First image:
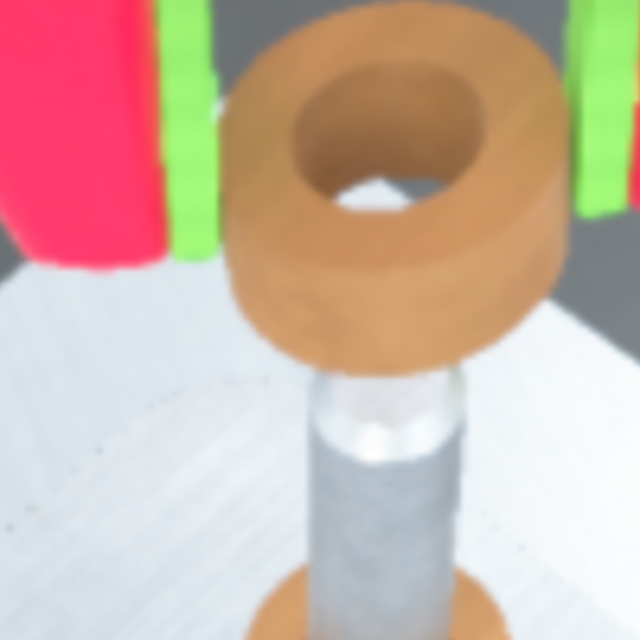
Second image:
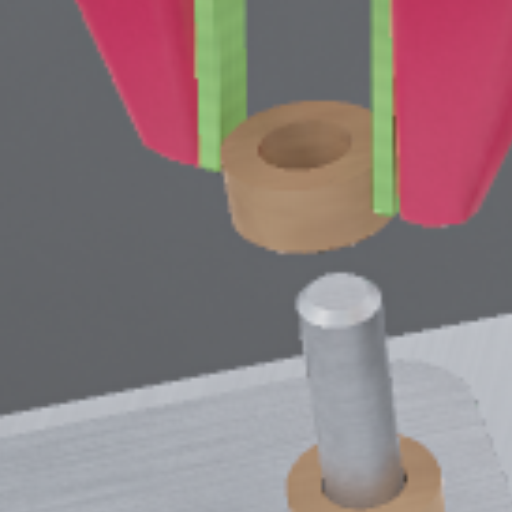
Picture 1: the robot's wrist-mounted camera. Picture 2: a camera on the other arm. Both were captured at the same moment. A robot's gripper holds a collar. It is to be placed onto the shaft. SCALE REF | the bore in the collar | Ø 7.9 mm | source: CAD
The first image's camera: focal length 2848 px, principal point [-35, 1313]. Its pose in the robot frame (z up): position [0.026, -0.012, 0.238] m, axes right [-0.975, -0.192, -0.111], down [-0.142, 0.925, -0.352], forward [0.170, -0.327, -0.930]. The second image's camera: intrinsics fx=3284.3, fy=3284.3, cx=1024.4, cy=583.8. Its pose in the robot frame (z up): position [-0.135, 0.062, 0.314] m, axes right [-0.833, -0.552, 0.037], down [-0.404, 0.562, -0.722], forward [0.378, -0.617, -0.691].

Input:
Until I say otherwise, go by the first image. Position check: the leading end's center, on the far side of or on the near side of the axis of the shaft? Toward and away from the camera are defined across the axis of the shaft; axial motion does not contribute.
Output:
Near side
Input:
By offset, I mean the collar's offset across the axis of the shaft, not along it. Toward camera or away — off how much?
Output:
1.4 mm toward the camera.
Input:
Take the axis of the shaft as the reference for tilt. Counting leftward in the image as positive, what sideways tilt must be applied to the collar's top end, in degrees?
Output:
-4°
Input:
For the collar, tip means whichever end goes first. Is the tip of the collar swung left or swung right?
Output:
It's swung right.
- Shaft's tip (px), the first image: [388, 379]
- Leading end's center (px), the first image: [395, 249]
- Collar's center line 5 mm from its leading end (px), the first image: [389, 160]
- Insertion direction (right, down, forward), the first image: [0.11, 0.35, 0.93]
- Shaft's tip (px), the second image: [337, 291]
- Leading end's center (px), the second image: [316, 208]
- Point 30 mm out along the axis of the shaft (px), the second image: [298, 6]
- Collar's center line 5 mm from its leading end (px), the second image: [307, 159]
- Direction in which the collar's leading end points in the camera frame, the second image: [0.01, 0.77, 0.64]
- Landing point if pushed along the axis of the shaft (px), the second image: [329, 300]
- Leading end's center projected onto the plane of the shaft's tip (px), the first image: [388, 404]
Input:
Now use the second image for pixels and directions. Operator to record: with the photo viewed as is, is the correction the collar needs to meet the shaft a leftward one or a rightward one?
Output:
Rightward
